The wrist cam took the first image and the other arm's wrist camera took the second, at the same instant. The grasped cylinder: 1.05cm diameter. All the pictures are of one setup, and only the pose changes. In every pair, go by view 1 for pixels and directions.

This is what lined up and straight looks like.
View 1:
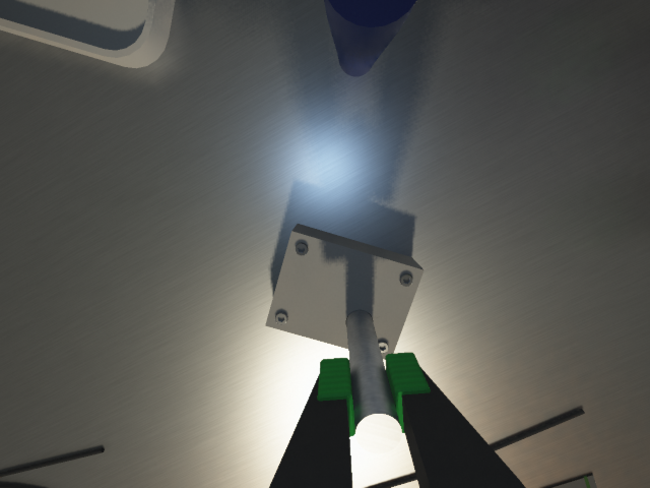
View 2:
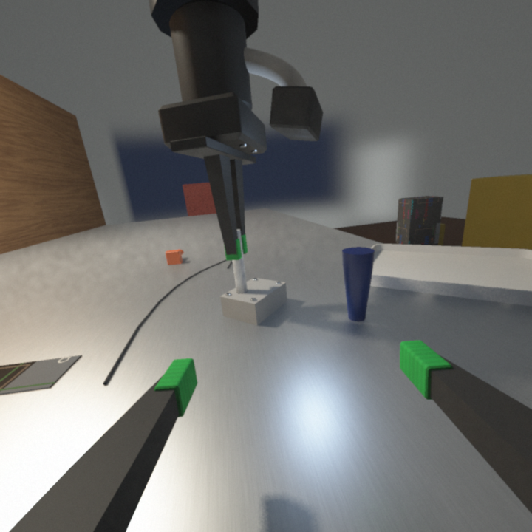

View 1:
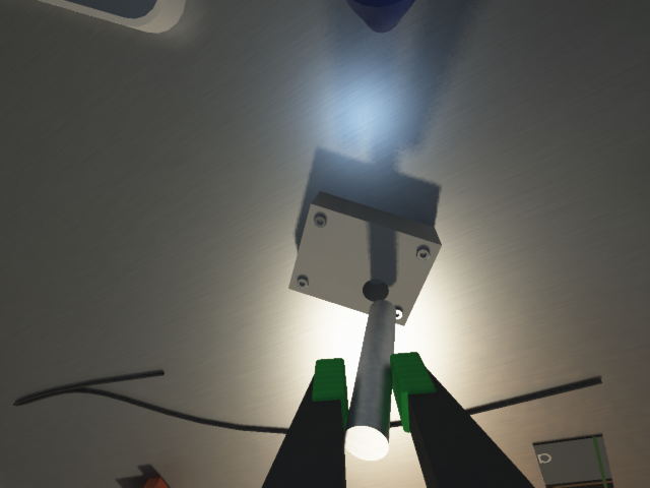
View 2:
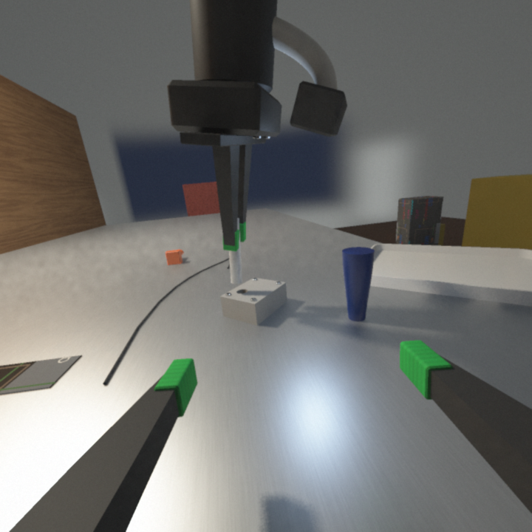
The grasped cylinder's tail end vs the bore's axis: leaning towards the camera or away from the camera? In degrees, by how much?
2.8° towards

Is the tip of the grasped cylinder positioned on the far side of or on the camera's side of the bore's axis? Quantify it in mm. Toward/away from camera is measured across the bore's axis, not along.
3 mm to the far side

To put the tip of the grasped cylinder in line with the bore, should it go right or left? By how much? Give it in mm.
3 mm left

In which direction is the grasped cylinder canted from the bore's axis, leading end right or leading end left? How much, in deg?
3.7° right

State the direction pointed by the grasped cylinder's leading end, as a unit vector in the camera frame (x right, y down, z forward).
[0.22, -0.33, 0.92]

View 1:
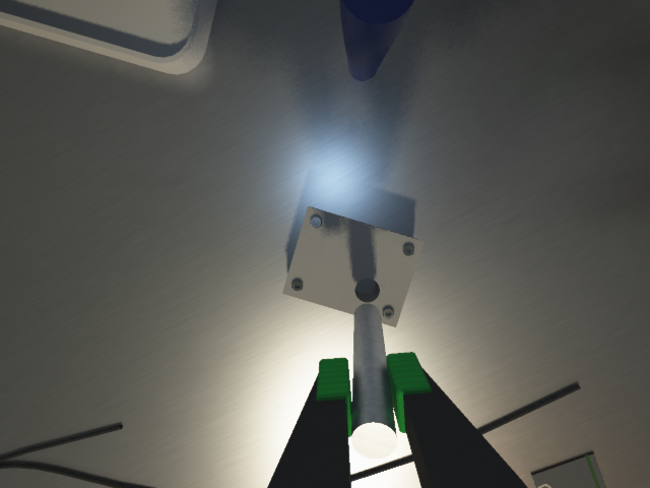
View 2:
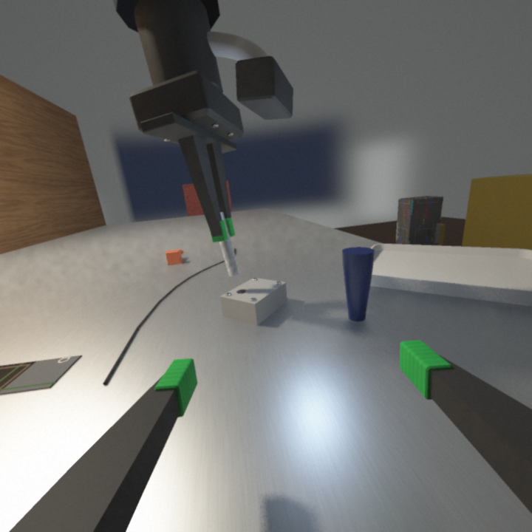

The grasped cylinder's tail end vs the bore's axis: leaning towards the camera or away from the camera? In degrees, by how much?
9.2° away

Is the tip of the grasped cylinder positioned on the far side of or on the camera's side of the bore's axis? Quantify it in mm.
5 mm to the far side

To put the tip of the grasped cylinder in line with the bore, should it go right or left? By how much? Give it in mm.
3 mm right

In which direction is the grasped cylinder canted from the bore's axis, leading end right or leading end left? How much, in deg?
7.0° right

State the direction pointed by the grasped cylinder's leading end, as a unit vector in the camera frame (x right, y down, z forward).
[0.09, -0.28, 0.96]

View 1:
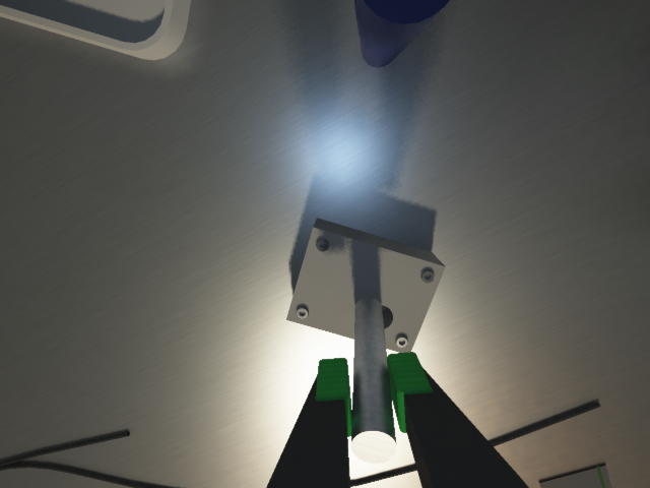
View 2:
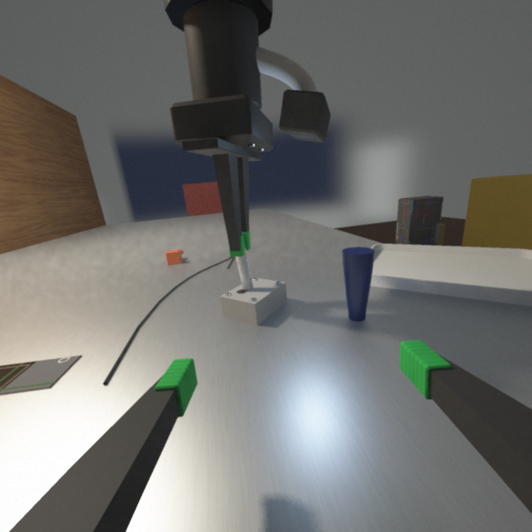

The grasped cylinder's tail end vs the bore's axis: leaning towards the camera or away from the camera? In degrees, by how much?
6.2° away

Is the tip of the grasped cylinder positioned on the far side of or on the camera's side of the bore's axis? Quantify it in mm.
6 mm to the camera's side

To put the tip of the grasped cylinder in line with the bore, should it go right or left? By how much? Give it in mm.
4 mm right

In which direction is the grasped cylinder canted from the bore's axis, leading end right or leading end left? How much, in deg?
4.5° right

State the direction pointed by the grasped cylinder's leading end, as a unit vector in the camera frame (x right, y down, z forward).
[0.09, -0.36, 0.93]

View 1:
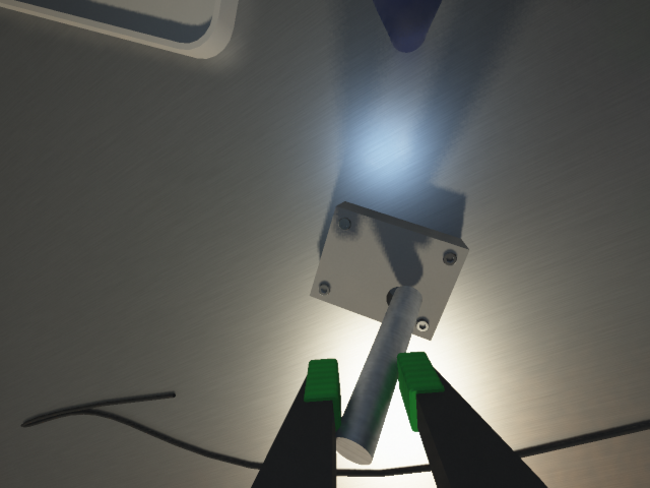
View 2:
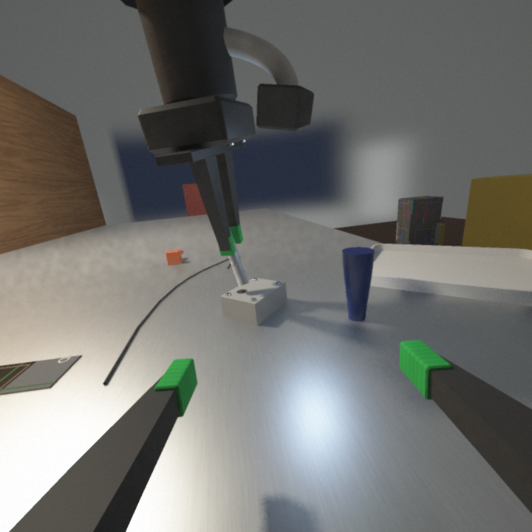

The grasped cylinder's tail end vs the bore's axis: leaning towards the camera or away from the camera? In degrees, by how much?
20.1° away

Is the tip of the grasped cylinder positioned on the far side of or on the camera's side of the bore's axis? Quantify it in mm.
4 mm to the camera's side

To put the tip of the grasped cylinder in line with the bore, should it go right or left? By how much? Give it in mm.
3 mm left

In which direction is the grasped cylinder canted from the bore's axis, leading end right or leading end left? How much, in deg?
13.1° right

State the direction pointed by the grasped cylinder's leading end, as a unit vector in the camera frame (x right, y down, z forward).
[0.41, -0.52, 0.75]
